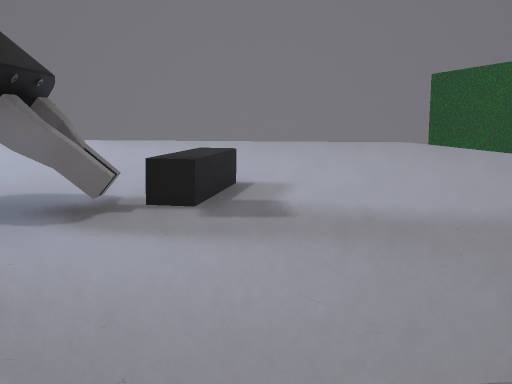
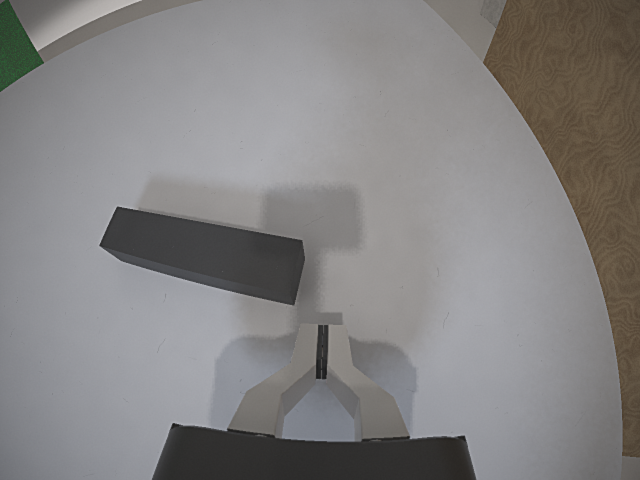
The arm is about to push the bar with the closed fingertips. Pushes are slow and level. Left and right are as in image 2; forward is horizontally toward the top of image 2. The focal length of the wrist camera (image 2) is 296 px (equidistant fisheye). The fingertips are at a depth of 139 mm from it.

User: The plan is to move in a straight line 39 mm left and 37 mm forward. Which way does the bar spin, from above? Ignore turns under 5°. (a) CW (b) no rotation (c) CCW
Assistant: c

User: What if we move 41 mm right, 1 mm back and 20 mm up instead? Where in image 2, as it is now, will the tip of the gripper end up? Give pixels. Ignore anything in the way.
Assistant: (417, 329)

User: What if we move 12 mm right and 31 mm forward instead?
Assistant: (345, 275)

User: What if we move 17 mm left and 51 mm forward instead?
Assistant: (291, 239)
